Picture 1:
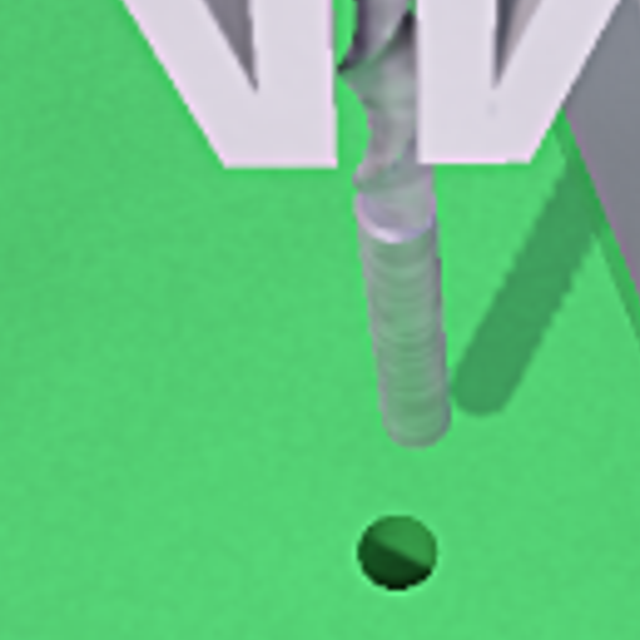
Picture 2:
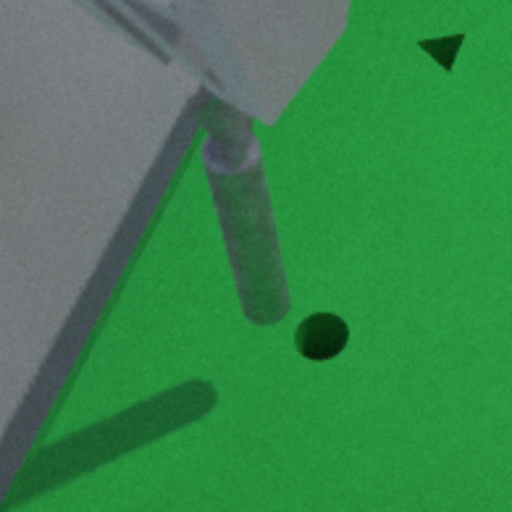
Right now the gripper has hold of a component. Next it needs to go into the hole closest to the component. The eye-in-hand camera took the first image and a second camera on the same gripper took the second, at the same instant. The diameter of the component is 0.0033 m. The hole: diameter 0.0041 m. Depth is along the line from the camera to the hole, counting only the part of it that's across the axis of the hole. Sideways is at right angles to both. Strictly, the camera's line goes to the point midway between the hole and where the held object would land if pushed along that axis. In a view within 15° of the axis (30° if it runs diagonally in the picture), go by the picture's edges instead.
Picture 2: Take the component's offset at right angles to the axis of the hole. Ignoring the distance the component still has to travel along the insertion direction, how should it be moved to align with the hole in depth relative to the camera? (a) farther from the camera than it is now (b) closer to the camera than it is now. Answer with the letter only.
a
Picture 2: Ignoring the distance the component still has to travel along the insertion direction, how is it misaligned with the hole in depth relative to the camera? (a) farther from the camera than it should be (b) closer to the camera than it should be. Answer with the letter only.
b
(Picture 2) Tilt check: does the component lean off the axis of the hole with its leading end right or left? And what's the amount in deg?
left, 2°
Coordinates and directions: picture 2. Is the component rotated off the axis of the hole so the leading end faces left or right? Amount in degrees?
left, 2°
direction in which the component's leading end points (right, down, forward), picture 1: [-0.01, 0.30, 0.95]
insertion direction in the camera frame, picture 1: [-0.05, 0.31, 0.95]
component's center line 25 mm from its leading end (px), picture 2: [223, 121]
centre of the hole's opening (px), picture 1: [397, 552]
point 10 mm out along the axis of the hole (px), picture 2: [305, 277]
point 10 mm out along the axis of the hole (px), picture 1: [396, 475]
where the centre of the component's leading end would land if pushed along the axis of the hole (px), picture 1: [416, 496]
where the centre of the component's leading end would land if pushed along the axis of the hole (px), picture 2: [284, 360]
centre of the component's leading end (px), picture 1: [416, 419]
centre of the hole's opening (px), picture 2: [321, 336]
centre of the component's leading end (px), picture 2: [266, 306]
